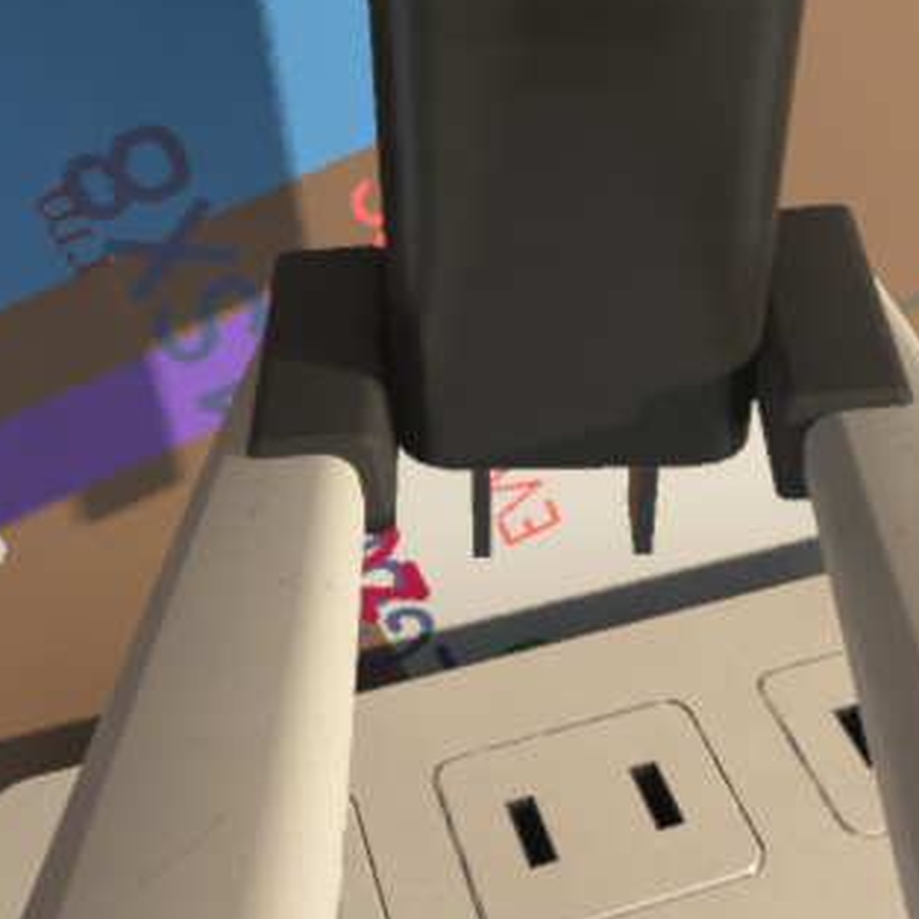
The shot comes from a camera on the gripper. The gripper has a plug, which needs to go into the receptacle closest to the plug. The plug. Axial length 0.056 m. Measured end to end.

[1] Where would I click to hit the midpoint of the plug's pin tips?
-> x=560, y=531

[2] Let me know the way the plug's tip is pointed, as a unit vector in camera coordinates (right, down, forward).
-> [0.00, 0.79, 0.61]

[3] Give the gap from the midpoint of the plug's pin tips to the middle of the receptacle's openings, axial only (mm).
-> 36.9 mm

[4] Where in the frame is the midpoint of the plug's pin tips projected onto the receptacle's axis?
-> x=600, y=526

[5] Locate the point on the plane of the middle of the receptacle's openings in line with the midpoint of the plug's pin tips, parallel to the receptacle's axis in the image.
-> x=560, y=817

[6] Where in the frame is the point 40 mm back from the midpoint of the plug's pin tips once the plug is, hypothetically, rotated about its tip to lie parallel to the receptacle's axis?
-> x=561, y=79

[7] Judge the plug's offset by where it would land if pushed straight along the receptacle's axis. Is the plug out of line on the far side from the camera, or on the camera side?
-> On the camera side, 0.6 mm.

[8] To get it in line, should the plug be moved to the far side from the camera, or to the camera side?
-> To the far side from the camera, 0.6 mm.

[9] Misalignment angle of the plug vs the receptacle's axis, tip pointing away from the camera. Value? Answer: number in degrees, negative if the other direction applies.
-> +3

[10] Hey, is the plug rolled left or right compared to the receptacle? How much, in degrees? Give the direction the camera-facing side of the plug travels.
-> Left, 17 degrees
